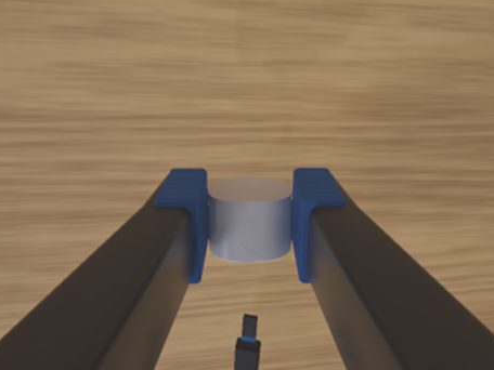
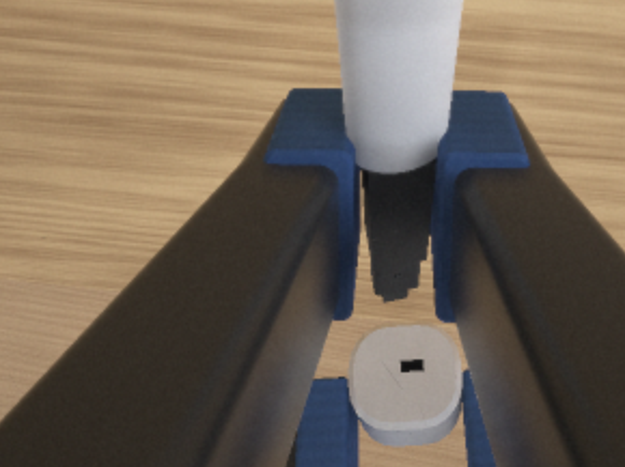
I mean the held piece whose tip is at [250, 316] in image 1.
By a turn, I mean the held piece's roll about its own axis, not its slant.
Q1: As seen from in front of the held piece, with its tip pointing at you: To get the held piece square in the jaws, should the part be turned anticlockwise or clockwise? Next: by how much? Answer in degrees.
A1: anticlockwise, 12.3°
